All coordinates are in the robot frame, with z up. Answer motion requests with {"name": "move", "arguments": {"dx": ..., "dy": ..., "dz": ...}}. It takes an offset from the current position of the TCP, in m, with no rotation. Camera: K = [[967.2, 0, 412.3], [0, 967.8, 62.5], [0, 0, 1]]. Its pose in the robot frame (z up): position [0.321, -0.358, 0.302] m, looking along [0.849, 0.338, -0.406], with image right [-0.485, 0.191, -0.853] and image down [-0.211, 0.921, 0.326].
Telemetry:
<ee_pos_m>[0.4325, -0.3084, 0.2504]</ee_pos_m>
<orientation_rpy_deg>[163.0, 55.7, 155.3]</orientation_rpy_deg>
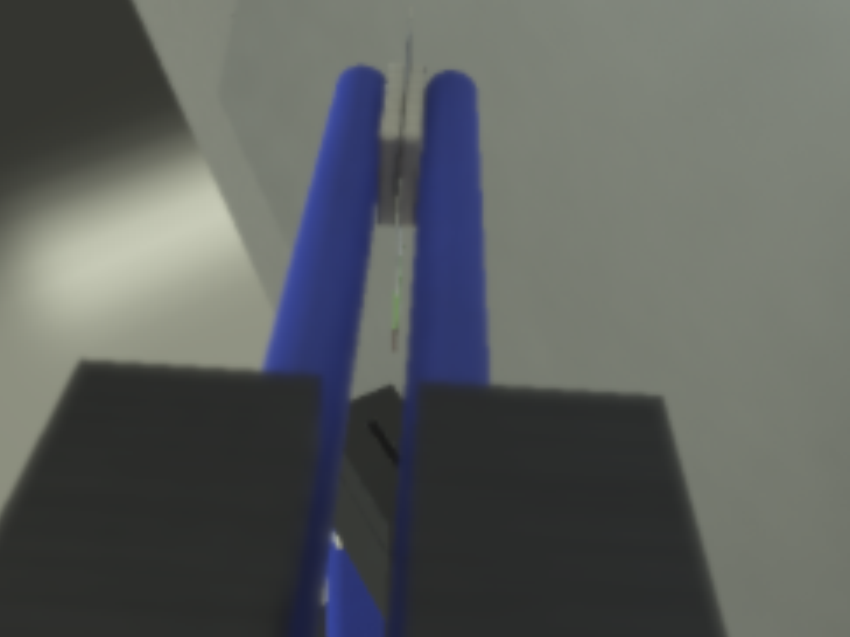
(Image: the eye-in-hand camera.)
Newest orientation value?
[163.0, 55.7, 155.3]
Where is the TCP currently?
[0.4325, -0.3084, 0.2504]
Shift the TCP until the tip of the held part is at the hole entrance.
{"name": "move", "arguments": {"dx": 0.0069, "dy": 0.0264, "dz": 0.0035}}
